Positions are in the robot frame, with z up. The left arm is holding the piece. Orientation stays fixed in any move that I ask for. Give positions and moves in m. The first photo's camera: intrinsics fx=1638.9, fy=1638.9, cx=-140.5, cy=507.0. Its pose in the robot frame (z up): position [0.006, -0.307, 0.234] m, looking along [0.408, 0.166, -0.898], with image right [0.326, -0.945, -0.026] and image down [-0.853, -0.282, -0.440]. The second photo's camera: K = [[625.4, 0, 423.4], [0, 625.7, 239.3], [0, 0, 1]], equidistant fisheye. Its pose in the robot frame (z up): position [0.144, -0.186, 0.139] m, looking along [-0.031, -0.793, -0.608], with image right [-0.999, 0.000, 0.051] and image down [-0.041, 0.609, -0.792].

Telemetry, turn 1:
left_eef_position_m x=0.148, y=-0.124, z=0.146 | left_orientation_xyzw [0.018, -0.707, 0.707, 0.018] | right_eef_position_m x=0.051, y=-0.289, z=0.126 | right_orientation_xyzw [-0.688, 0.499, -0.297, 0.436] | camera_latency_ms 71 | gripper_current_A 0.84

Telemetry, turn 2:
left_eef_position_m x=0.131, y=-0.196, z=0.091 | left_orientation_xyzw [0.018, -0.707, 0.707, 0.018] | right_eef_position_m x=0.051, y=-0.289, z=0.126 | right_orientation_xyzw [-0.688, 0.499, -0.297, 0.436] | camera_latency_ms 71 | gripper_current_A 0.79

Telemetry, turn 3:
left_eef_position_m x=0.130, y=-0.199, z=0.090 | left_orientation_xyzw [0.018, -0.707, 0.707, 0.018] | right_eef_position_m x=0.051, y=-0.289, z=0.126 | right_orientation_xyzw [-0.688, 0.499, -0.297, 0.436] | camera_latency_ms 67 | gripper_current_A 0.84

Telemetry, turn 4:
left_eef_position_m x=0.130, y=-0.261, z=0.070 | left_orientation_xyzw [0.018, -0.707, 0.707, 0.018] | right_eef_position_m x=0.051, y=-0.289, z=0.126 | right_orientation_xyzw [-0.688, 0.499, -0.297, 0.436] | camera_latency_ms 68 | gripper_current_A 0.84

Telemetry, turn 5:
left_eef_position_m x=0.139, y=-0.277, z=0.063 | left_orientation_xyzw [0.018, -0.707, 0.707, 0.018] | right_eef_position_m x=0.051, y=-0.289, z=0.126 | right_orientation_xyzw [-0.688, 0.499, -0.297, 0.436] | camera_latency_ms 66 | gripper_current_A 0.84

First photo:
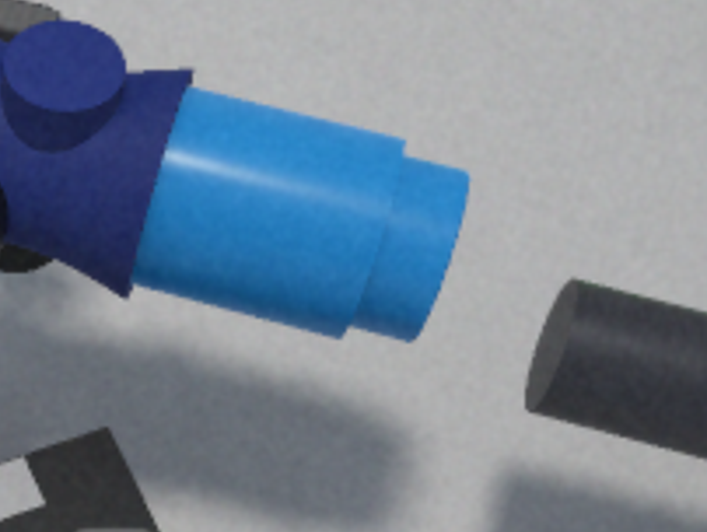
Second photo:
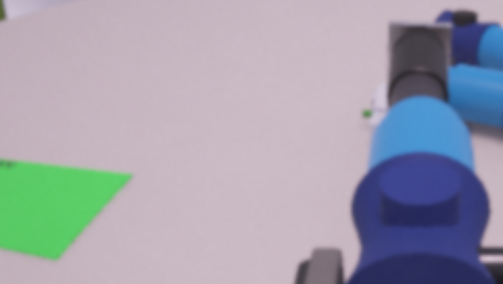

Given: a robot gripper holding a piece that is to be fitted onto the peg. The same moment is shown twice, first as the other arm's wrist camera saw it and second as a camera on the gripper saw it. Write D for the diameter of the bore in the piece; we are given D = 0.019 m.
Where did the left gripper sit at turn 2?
x=0.131, y=-0.196, z=0.091
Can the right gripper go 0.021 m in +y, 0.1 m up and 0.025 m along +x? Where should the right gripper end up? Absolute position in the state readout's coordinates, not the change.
x=0.076, y=-0.268, z=0.226
